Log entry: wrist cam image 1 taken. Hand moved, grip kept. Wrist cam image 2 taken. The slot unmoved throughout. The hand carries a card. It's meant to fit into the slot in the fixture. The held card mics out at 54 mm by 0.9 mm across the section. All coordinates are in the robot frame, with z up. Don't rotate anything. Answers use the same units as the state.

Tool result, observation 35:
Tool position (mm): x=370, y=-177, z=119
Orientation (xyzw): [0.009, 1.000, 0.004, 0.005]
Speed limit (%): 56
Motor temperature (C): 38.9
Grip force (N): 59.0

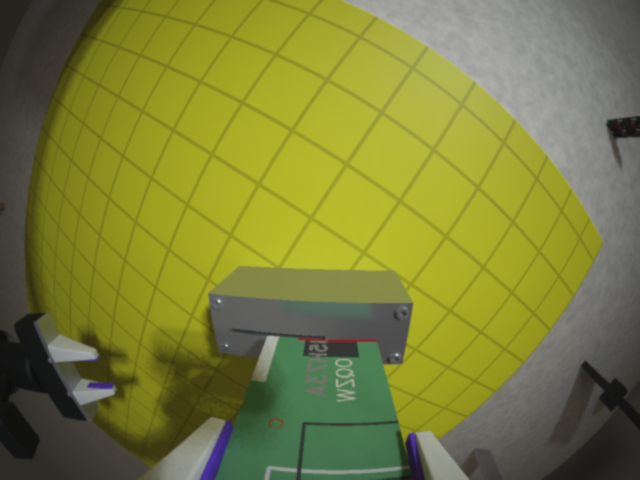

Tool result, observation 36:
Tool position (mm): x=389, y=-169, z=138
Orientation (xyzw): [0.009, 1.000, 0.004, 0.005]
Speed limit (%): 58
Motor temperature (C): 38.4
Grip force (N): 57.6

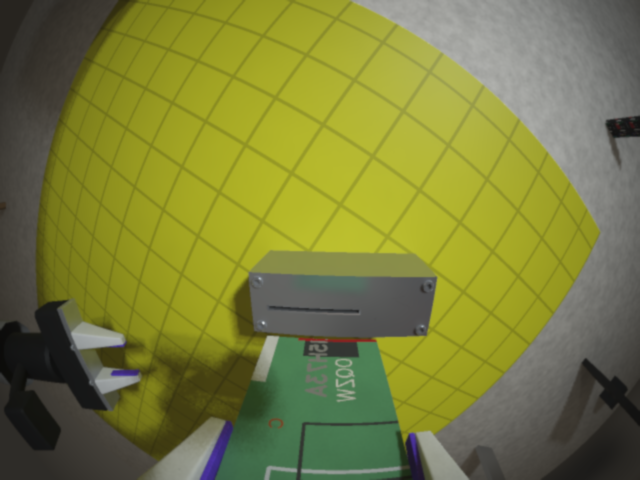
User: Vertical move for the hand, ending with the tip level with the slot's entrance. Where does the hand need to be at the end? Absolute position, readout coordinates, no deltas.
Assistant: x=389, y=-169, z=108
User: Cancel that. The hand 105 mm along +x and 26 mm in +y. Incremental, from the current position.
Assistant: x=105, y=26, z=0
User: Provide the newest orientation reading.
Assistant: [0.009, 1.000, 0.004, 0.005]
